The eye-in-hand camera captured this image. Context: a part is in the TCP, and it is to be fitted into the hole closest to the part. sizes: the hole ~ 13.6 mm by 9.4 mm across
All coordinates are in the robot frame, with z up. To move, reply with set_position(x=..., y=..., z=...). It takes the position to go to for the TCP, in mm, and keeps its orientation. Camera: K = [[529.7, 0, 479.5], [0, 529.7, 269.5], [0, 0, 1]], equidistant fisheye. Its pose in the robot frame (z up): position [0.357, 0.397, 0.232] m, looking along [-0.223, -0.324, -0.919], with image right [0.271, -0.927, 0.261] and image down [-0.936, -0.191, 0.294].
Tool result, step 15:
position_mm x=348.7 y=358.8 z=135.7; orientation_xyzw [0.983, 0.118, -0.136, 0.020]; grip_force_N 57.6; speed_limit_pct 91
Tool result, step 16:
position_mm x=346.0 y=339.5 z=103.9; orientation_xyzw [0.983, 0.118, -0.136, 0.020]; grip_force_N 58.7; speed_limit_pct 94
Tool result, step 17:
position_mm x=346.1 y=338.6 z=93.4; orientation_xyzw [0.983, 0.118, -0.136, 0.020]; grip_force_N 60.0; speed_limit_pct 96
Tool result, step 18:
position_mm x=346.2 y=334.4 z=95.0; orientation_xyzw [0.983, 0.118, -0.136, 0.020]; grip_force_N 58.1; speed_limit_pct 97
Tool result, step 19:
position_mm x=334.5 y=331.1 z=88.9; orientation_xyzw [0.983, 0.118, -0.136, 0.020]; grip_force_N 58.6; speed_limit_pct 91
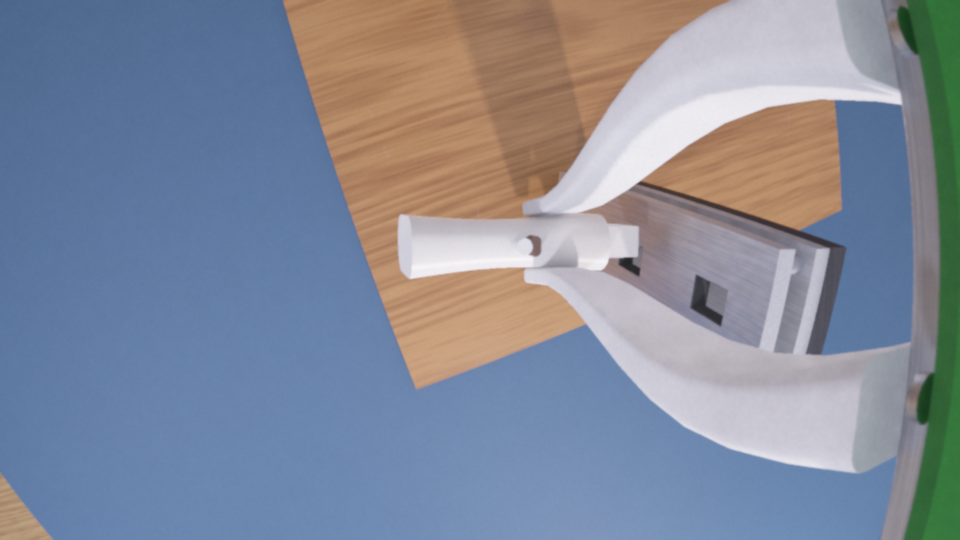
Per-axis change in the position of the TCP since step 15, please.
x=-14.2 y=-27.7 z=-46.8
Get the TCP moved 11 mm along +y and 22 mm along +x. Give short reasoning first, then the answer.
Now at x=334.5 y=331.1 z=88.9
Move by x=22.0 y=11.0 z=0.0
x: 334.5 + 22.0 = 356.5
y: 331.1 + 11.0 = 342.1
z: 88.9 + 0.0 = 88.9
So: set_position(x=356.5, y=342.1, z=88.9)
